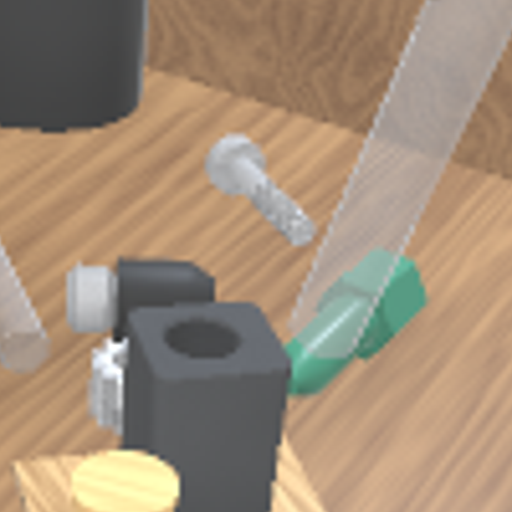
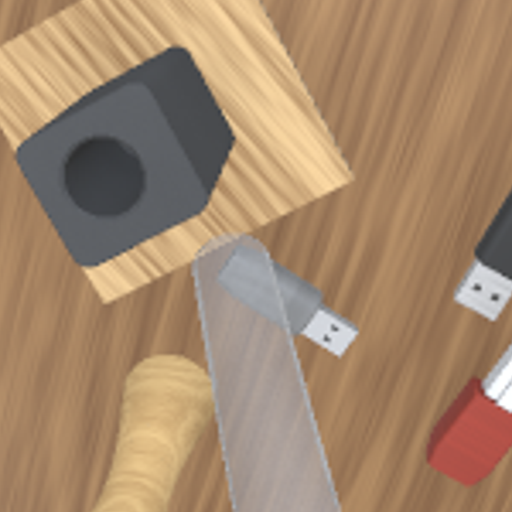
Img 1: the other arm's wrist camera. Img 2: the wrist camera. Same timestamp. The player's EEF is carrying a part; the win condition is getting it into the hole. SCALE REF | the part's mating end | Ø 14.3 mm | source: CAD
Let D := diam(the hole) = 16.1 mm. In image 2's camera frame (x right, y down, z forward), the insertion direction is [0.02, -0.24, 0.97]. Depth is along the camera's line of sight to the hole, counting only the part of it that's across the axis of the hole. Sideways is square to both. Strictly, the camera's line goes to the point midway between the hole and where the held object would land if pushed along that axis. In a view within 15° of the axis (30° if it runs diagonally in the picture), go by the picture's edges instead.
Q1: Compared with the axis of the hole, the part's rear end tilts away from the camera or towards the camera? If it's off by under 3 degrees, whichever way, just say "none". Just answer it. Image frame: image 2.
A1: away

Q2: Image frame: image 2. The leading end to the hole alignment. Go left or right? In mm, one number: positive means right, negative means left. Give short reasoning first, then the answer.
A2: Leading end at [231, 263], hole at [102, 179]
Gap along the axis ≈ 13.7 mm
Pushed straight in, it lands at [238, 241]
Its miss has a component of 148.7 px right
Scale that way ≈ 5.14 px/mm
Offset = 148.7 / 5.14 = 28.9 mm
Answer: -28.9

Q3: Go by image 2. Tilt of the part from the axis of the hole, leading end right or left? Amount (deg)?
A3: left, 17 degrees
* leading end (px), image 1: [322, 333]
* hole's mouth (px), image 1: [202, 337]
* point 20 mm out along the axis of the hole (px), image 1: [210, 255]
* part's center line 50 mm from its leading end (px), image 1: [407, 149]
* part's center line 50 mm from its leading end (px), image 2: [272, 450]
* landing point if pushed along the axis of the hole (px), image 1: [313, 389]

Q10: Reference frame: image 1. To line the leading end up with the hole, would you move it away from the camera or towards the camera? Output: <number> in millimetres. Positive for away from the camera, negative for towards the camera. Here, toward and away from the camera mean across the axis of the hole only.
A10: 14.9

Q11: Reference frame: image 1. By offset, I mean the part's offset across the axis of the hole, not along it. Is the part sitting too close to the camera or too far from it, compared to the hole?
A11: Too close
